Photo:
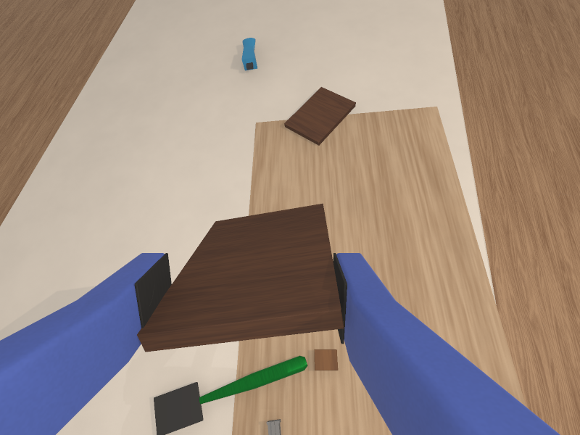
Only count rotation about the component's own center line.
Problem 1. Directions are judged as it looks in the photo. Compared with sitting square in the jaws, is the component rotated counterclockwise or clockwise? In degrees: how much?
Counterclockwise, 11 degrees
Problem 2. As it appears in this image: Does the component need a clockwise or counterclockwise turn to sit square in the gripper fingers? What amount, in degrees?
Clockwise, 11 degrees
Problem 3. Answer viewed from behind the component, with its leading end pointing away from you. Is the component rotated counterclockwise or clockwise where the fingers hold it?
Counterclockwise
